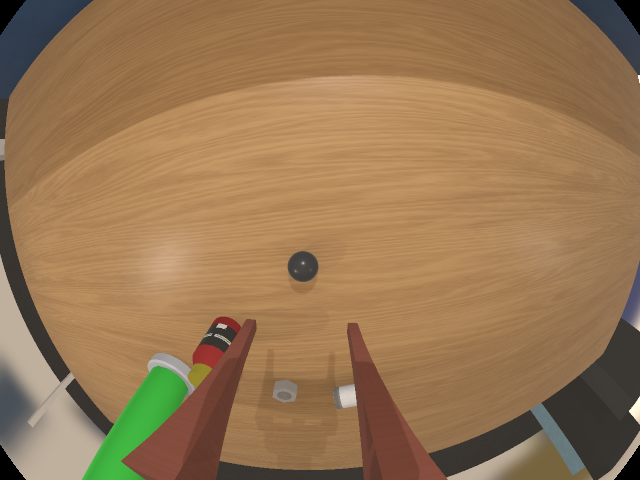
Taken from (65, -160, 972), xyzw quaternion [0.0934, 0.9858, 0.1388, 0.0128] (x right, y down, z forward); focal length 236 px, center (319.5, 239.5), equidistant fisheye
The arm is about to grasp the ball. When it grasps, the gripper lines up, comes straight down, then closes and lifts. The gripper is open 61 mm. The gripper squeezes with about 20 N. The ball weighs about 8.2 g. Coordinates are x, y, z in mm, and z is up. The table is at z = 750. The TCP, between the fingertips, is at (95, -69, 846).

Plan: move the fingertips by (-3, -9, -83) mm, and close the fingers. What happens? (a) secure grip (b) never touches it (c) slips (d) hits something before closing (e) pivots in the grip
a

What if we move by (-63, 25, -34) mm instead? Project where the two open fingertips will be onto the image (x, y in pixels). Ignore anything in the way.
(349, 312) and (418, 309)

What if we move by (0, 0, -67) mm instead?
(273, 280) and (339, 282)

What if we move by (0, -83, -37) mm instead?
(238, 195) and (323, 195)

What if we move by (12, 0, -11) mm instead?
(244, 316) and (328, 320)
